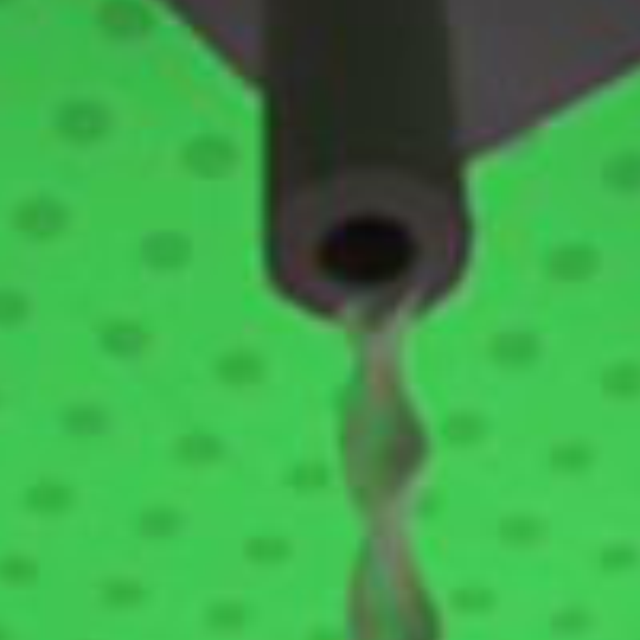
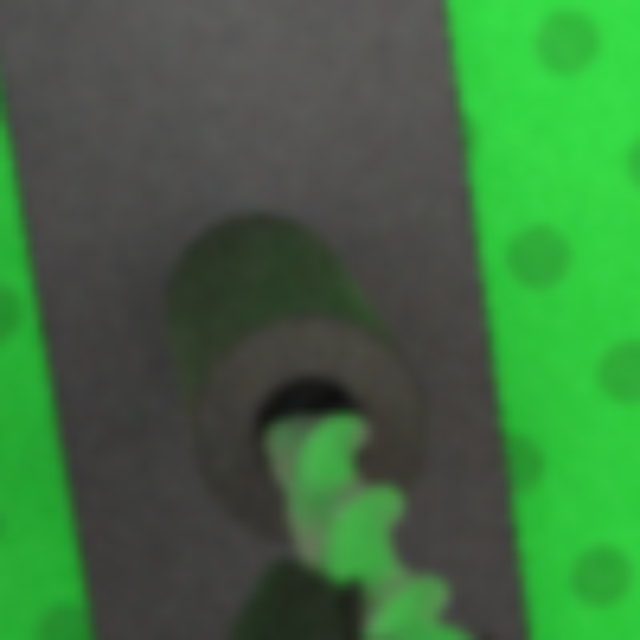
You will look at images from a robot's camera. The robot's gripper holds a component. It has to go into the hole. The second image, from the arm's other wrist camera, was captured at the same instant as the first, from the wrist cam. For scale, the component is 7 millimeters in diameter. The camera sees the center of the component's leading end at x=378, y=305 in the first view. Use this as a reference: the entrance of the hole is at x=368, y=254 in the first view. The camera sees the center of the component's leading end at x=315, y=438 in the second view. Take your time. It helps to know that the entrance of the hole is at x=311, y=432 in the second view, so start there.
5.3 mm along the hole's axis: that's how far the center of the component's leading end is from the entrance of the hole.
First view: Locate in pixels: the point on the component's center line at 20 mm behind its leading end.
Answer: x=387, y=493
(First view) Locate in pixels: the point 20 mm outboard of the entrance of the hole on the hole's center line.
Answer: x=379, y=436
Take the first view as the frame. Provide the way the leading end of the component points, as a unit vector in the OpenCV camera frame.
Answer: [-0.05, -0.82, 0.58]
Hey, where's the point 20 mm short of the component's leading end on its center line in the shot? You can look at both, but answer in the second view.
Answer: x=349, y=521
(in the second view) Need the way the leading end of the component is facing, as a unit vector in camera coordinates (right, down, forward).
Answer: [-0.10, -0.20, 0.97]
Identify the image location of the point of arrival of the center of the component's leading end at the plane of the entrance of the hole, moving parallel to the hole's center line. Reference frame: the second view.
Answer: x=308, y=420
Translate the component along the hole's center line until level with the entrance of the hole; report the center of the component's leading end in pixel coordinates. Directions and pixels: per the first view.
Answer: x=375, y=260
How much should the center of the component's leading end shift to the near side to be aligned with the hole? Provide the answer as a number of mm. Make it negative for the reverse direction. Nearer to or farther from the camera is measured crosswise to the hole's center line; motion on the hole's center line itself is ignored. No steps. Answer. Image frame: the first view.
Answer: 0.7
